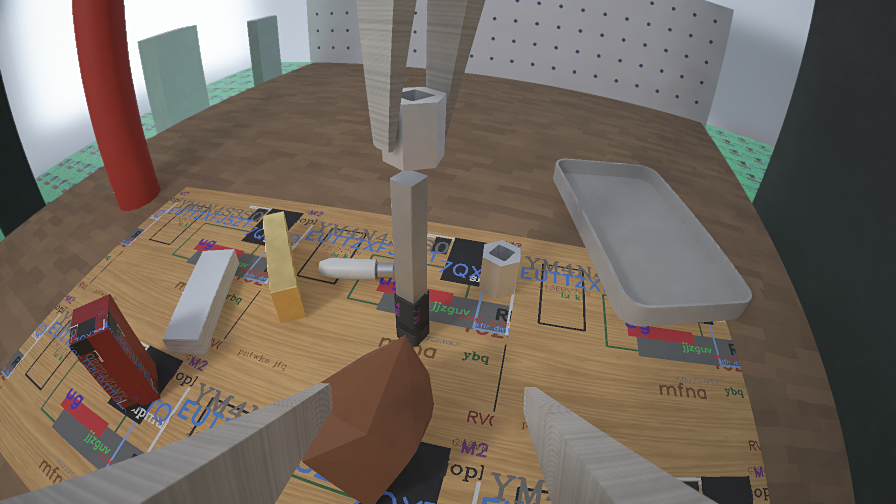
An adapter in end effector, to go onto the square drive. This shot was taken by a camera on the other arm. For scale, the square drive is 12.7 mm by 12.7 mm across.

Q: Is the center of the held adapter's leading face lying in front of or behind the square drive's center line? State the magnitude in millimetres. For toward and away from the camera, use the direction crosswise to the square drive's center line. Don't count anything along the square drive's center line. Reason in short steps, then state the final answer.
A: Lower end at (413, 157), square drive at (408, 177)
Gap along the axis ≈ 7.6 mm
Pushed straight on, it lands at (413, 172)
Its miss has a component of 4.3 px away from the viewer
Scale that way ≈ 1.02 px/mm
Offset = 4.3 / 1.02 = 4.2 mm
Final answer: Behind, 4.2 mm

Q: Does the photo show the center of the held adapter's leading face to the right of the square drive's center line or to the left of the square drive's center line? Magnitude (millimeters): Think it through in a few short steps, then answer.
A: Lower end at (413, 157), square drive at (408, 177)
Gap along the axis ≈ 7.6 mm
Pushed straight on, it lands at (413, 172)
Its miss has a component of 5.1 px to the right
Scale that way ≈ 2.21 px/mm
Offset = 5.1 / 2.21 = 2.3 mm
Final answer: Right, 2.3 mm

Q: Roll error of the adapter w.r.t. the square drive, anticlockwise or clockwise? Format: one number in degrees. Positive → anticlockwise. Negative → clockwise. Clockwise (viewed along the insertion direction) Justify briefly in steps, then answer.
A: Across its lower end, its midline runs from (392, 166) to (433, 150)
Matched to the square drive, that would run from (396, 167) to (429, 149)
So it's rolled about 11° clockwise
Final answer: -11
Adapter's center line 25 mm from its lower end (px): (413, 105)
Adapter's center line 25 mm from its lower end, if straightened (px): (413, 105)
